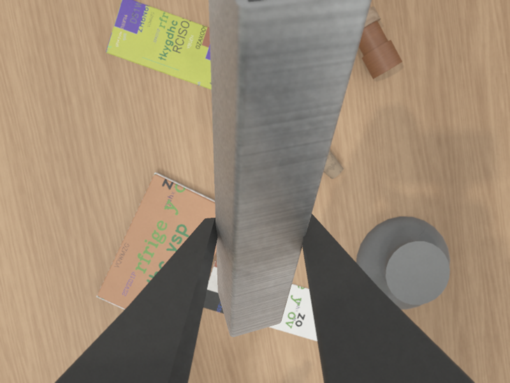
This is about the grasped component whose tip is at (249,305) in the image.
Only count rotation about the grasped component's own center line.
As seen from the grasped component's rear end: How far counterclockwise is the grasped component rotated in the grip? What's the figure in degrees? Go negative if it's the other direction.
16
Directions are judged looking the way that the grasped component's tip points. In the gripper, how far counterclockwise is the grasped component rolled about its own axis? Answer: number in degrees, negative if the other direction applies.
16
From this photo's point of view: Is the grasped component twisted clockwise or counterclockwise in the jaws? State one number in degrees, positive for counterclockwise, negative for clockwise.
16
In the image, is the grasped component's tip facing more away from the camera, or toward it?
away
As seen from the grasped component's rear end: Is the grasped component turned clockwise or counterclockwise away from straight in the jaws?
counterclockwise
